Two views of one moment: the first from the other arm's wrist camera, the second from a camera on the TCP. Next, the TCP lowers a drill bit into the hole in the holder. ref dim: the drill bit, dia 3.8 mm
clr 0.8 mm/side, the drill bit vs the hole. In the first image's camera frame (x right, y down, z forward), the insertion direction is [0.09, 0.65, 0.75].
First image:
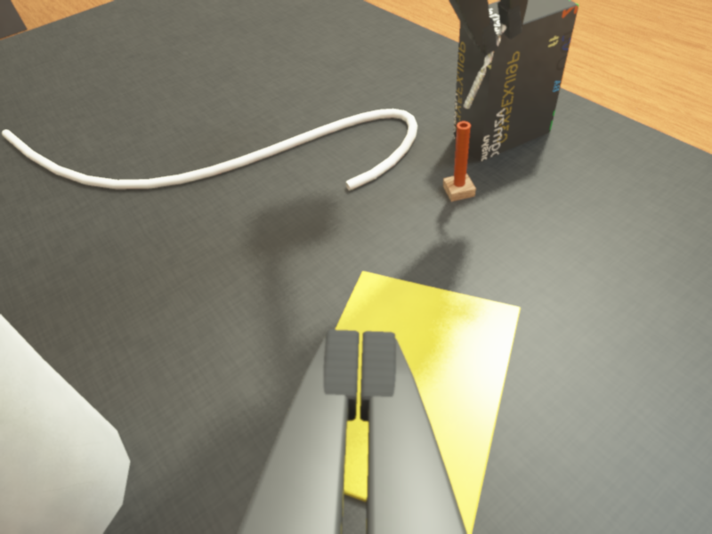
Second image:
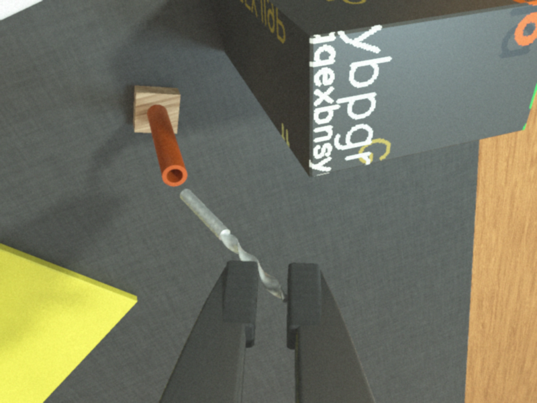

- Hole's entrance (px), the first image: (463, 125)
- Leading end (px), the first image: (466, 107)
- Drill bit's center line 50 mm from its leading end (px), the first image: (503, 26)
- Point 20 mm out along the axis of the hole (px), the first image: (465, 96)
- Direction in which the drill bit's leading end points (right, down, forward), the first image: [-0.26, 0.68, 0.69]
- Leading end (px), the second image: (184, 193)
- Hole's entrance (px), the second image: (174, 175)
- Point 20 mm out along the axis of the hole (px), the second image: (184, 211)
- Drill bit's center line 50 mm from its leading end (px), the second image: (284, 297)
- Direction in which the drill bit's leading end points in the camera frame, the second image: [-0.61, -0.54, 0.59]
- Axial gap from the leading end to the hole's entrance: 12.0 mm
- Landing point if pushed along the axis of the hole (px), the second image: (178, 173)
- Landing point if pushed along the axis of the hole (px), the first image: (464, 124)
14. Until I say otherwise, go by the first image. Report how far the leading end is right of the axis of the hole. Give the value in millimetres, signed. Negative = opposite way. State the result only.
0.7
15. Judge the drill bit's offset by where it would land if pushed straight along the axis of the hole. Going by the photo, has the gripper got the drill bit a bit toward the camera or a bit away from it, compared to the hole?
A bit away from the camera, 1.4 mm.
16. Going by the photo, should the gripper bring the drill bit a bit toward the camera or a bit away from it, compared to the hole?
A bit toward the camera, 1.4 mm.
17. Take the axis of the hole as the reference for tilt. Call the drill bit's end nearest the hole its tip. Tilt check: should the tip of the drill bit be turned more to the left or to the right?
right
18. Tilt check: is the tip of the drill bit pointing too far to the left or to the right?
left
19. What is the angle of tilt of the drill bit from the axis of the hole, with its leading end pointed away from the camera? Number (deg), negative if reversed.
-8
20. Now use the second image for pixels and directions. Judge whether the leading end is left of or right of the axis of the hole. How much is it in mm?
Right, 1.5 mm
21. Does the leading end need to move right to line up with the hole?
No
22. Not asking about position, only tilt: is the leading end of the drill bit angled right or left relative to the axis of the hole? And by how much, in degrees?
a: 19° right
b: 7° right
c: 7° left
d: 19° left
d
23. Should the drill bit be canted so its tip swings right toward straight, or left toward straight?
Right
